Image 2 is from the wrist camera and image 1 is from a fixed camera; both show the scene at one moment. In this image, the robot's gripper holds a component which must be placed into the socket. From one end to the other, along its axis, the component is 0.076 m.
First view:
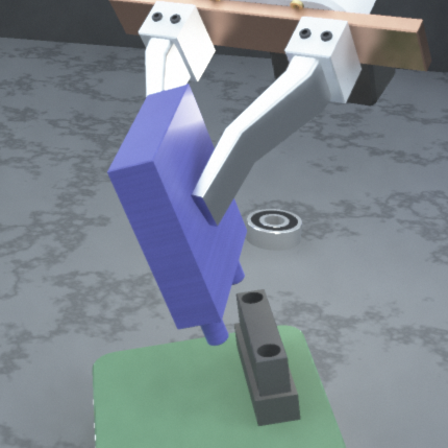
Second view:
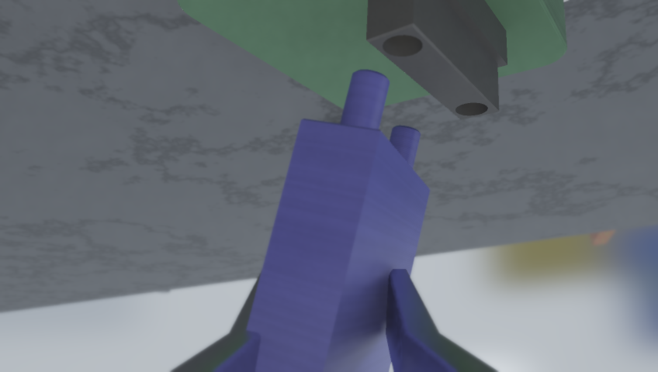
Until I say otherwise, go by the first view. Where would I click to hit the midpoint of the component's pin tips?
(227,308)
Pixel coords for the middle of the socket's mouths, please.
(260,323)
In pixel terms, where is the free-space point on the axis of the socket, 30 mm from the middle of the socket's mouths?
(251,249)
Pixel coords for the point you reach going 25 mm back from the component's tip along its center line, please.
(203,251)
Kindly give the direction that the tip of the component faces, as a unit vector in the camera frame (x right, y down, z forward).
[0.36, 0.84, 0.41]
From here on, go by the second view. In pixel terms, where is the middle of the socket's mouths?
(441,81)
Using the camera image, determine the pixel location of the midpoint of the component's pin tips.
(391,106)
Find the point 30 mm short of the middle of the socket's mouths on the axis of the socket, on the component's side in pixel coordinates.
(441,205)
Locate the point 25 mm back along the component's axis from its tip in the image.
(367,207)
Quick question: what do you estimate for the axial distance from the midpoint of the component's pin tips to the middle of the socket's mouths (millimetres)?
6
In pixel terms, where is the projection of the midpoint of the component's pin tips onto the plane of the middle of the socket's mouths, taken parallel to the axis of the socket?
(392,85)
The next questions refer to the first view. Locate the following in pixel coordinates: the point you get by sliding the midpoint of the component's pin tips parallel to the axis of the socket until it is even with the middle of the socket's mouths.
(229,321)
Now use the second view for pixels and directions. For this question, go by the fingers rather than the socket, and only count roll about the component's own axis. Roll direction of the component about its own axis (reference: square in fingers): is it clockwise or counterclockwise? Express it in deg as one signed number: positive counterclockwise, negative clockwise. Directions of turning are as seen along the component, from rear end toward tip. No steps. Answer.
20
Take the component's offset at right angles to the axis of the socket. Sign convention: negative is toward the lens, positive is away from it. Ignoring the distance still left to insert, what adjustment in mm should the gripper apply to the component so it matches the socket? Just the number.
-1
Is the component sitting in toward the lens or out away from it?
out
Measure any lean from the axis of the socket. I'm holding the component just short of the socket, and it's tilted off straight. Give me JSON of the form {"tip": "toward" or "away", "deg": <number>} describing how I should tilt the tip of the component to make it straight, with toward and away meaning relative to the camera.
{"tip": "away", "deg": 6}
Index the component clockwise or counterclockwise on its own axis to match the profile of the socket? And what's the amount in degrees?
18° counterclockwise
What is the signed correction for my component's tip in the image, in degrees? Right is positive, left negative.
-12°
